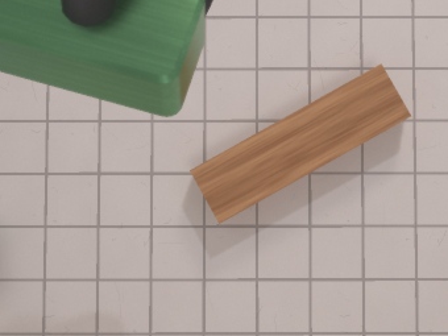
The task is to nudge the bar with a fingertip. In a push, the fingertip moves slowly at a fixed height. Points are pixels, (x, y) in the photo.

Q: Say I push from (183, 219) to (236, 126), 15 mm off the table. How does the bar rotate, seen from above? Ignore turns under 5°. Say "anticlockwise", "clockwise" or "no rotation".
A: clockwise

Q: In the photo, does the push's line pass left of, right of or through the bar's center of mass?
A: Left of it

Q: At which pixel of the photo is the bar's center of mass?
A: (300, 144)

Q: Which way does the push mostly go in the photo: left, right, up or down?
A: up
